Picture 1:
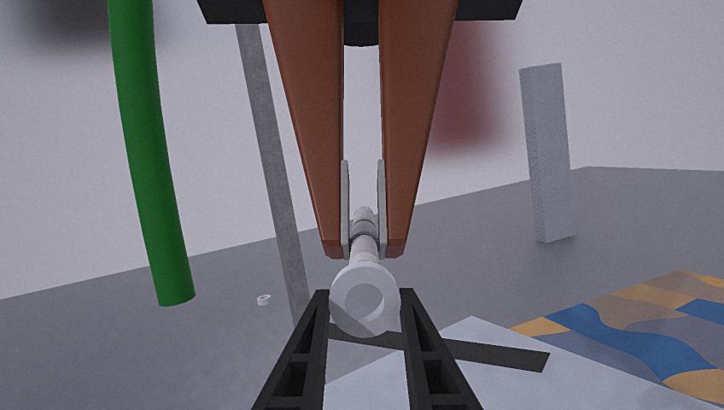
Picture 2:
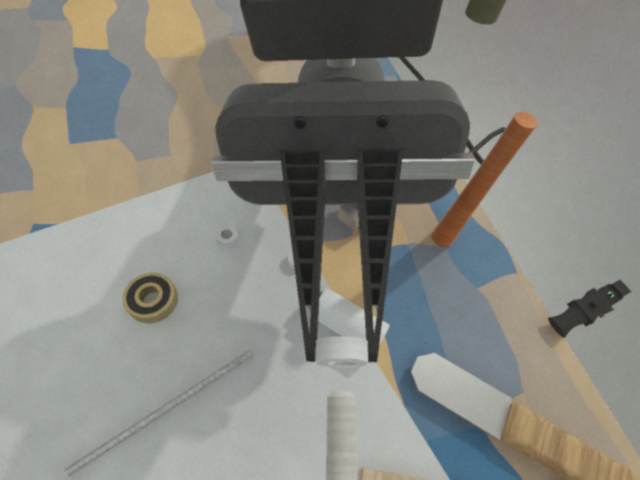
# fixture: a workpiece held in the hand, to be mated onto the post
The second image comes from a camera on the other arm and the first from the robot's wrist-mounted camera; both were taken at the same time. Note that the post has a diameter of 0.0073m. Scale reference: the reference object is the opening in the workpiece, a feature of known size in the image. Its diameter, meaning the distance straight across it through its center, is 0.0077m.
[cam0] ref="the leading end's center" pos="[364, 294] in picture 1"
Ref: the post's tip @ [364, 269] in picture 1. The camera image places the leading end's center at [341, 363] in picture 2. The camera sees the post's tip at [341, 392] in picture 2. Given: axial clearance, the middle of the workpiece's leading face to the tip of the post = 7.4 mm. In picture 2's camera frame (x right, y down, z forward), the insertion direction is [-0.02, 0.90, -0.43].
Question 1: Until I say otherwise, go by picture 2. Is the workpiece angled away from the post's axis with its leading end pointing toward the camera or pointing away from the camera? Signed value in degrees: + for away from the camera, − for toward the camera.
0
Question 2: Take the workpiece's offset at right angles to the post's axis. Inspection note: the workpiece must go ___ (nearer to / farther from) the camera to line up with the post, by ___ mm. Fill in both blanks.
Nearer to, 3.7 mm
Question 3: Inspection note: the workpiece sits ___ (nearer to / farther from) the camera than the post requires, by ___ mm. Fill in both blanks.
Farther from, 3.7 mm
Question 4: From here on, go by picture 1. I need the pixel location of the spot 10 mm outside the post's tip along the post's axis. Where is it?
[364, 280]
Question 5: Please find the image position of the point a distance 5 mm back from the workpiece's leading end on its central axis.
[364, 301]
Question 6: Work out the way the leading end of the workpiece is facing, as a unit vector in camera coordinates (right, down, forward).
[0.00, -0.07, 1.00]
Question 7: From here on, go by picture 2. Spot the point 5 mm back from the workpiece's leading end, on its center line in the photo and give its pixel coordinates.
[341, 344]
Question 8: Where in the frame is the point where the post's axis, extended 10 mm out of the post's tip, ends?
[341, 351]
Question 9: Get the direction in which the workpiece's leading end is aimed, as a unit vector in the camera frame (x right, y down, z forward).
[-0.01, 0.90, -0.43]
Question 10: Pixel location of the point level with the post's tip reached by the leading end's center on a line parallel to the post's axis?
[341, 393]
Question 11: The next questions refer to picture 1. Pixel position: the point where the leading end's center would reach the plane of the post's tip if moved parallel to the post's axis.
[364, 285]
